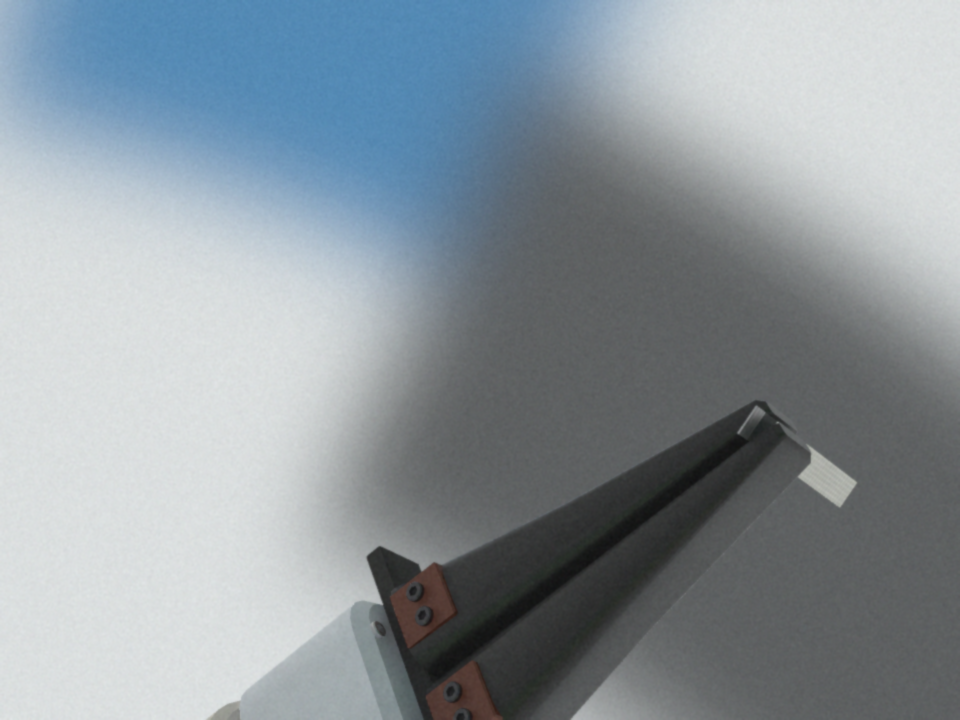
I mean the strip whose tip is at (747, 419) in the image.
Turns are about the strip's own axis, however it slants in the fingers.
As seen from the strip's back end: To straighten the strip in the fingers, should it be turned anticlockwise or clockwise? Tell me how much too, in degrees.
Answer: anticlockwise, 22 deg

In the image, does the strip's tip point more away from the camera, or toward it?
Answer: toward
